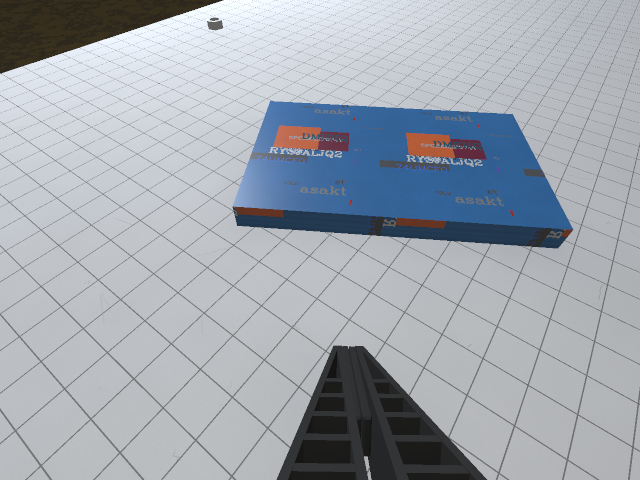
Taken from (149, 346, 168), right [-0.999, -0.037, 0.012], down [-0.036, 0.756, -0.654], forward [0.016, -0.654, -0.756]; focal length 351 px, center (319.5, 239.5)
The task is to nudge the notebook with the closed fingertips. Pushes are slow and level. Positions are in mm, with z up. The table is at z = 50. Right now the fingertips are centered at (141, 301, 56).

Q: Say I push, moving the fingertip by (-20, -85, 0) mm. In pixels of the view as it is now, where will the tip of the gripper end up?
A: (386, 189)

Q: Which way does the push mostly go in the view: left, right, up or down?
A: up

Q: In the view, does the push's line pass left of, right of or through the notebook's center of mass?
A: Through it

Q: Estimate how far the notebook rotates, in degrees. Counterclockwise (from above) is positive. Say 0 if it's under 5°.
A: 0

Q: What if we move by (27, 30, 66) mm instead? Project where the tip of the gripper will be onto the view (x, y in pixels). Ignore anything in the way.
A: (184, 374)

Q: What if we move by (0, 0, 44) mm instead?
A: (361, 283)

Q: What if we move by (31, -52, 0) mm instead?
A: (272, 236)
